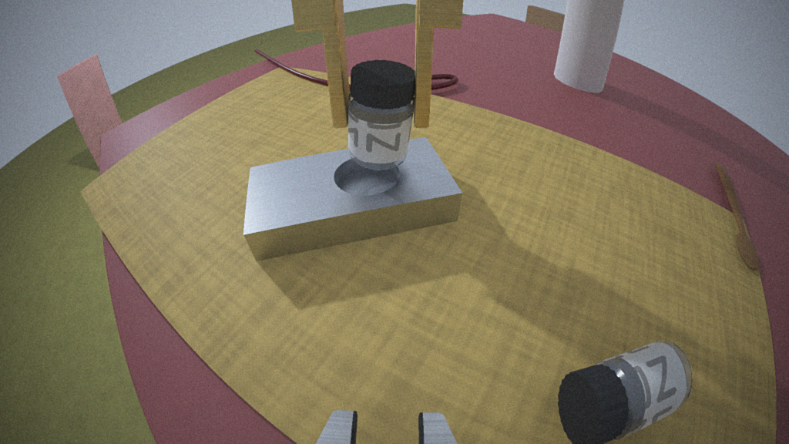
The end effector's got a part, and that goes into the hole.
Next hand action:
Swing the part's upper end 5.2 degrees left and 4.1 degrees away from the camera, pivoting on its bottom. Shift the part 6.6 mm left and 7.8 mm toward the camera. Then guide it straight in.
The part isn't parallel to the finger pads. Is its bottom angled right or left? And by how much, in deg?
Left, 5.6 degrees
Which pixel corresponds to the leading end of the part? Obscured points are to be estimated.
[377, 153]
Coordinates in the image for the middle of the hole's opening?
[366, 173]
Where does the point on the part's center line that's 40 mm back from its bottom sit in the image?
[382, 88]
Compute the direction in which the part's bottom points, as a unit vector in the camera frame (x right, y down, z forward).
[-0.09, 0.65, 0.75]
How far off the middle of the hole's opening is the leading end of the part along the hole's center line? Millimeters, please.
7.7 mm
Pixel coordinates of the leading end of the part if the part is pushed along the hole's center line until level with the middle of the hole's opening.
[378, 164]
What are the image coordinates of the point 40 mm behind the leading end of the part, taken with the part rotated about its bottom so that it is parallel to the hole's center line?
[374, 86]
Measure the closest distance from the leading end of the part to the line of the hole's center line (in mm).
10.2 mm
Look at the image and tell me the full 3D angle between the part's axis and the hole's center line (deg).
6.6 degrees
